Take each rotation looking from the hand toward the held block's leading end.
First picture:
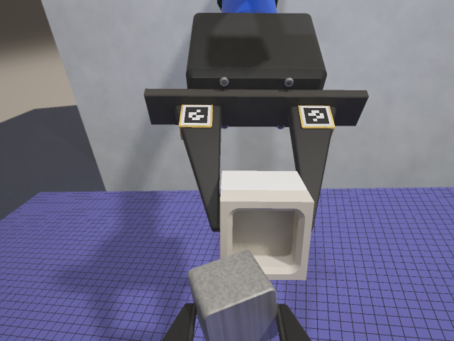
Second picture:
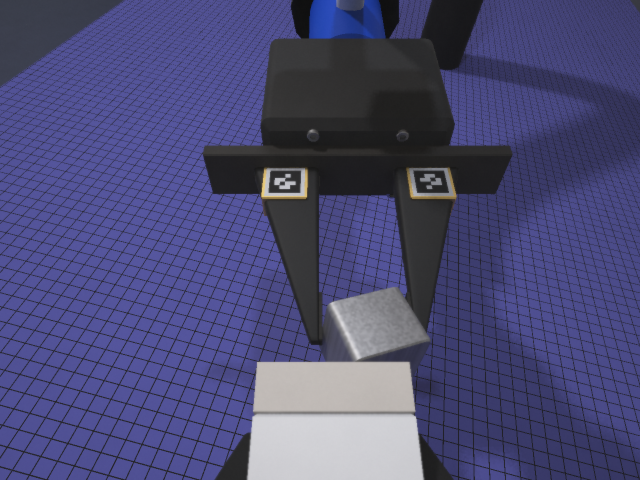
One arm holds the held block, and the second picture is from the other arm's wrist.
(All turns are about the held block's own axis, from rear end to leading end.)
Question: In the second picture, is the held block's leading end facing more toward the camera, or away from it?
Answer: toward
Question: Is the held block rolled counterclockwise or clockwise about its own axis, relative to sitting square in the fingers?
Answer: counterclockwise
